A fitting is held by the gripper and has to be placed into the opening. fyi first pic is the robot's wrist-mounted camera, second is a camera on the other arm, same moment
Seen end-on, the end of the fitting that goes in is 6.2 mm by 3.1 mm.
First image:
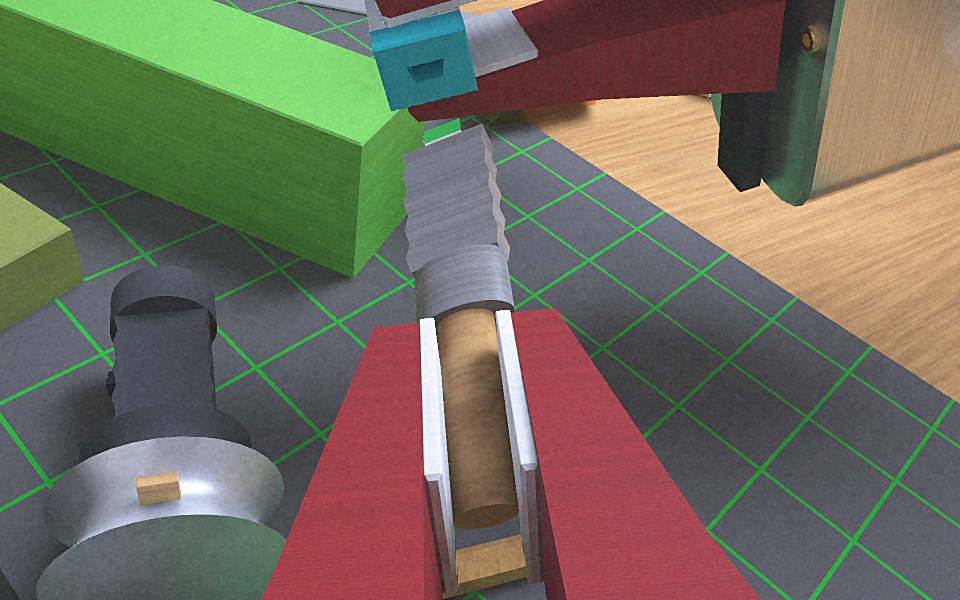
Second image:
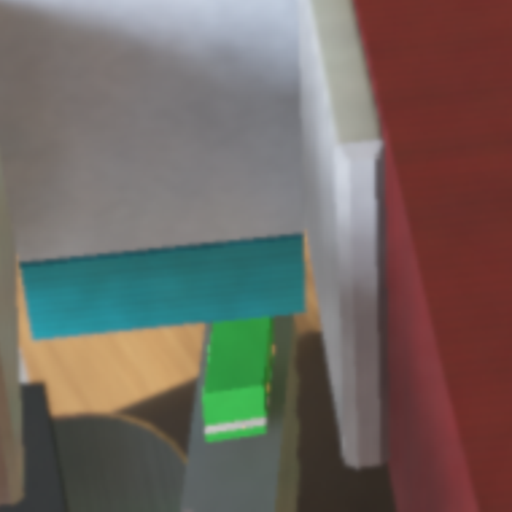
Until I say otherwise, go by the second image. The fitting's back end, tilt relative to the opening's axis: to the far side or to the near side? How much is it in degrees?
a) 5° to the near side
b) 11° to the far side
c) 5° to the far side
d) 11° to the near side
c
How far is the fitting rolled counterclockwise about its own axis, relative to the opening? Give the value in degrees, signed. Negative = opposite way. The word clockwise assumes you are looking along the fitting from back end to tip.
13
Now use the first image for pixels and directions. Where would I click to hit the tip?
x=445, y=131
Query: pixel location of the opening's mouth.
x=427, y=71
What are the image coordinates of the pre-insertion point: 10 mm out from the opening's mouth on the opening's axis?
x=434, y=104
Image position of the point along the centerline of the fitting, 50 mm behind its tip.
x=471, y=377
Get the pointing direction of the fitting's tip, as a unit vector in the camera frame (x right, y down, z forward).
[-0.09, -0.74, 0.67]
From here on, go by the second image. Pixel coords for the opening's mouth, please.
x=155, y=189
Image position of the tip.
x=238, y=344
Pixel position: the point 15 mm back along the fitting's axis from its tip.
x=245, y=473
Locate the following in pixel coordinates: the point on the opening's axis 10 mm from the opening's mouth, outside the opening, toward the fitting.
x=167, y=308
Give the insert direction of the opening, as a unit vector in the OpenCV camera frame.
[-0.07, -0.75, -0.66]
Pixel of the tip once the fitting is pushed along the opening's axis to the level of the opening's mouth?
x=229, y=192
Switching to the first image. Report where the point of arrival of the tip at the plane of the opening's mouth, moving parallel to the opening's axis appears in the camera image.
x=434, y=88
